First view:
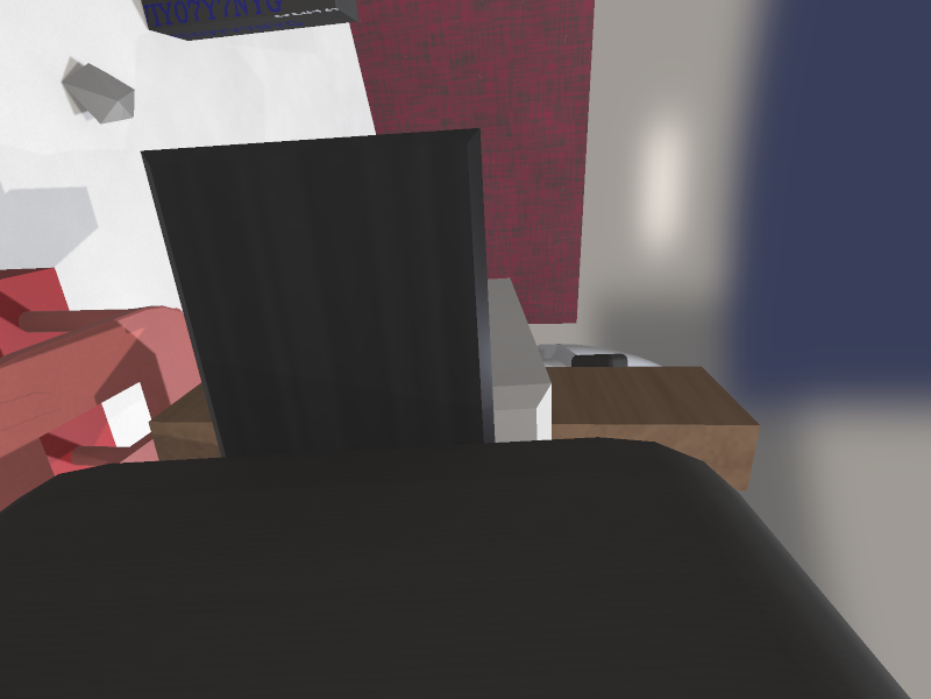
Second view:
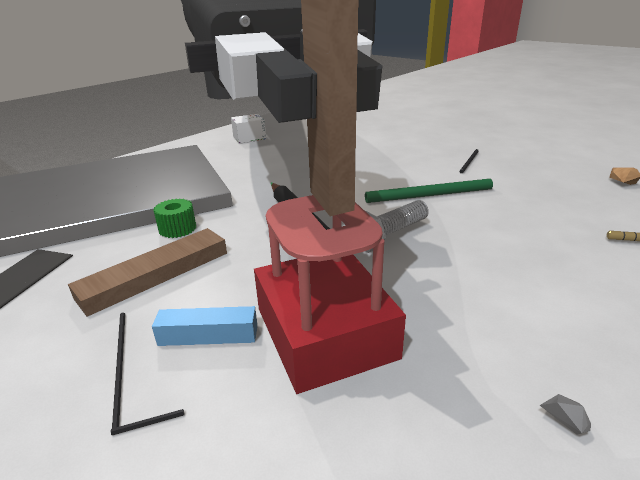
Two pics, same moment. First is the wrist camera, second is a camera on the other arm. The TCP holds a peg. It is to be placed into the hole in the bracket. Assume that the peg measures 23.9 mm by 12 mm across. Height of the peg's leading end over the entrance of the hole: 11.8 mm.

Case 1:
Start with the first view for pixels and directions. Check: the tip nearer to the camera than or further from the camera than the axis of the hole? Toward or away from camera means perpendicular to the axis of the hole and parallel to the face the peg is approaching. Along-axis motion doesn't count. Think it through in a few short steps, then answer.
The first view: tip at (195, 419), hole at (111, 433)
The second view: tip at (331, 200), hole at (328, 216)
Let g be the gap along the axis, d the offset away from the first view's camera, and s the offset downward in the first view
s ≈ -2.7 mm
In the first view it looks 13.1 mm out along the axis: 0.72 g + 0.69 d + 0.01 s = 13.1
In the second view it looks 7.1 mm out along the axis: 0.88 g - 0.46 d + 0.06 s = 7.1
Solving: g = 11.8 mm, d = 6.7 mm
Final answer: Further
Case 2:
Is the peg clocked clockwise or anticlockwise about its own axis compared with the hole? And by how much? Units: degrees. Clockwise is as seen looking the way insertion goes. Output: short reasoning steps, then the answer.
Across its tip, its midline runs from (189, 391) to (202, 446)
Matched to the hole, that would run from (189, 391) to (202, 446)
So it's rolled about 0°
Final answer: 0°
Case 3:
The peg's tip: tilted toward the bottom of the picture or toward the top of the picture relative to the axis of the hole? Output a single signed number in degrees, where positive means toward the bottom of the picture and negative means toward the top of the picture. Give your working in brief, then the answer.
Tip at (195, 419)
50 mm back along its center line: (452, 420)
If it were straight, that would be at (449, 422)
The difference has a component of 2.5 px toward the top of the picture
At about 5.52 px/mm, that's 2.5 / 5.52 = 0.5 mm
Its tail end leans asin(0.5 / 50) = 1° that way, so its tip points toward the bottom of the picture
Final answer: 1
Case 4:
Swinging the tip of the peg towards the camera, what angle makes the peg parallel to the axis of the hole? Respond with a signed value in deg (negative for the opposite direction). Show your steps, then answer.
If it were straight, the peg would be seen about 53° from end-on
It's seen about 58° from end-on
Its tail end leans 58 - 53 = 5° further from the camera, so its tip points nearer to the camera
Final answer: -5
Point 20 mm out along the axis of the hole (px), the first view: (210, 434)
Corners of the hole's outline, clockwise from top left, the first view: (39, 437), (149, 376), (166, 429), (65, 502)
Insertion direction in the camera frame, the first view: [-0.99, 0.01, 0.15]
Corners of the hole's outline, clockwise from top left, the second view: (307, 208), (330, 204), (349, 224), (325, 229)
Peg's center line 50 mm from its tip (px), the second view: (329, 92)
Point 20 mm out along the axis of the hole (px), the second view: (327, 178)
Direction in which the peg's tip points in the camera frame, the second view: [0.03, 0.81, 0.59]
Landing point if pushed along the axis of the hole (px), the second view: (332, 223)
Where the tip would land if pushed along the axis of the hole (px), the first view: (141, 418)
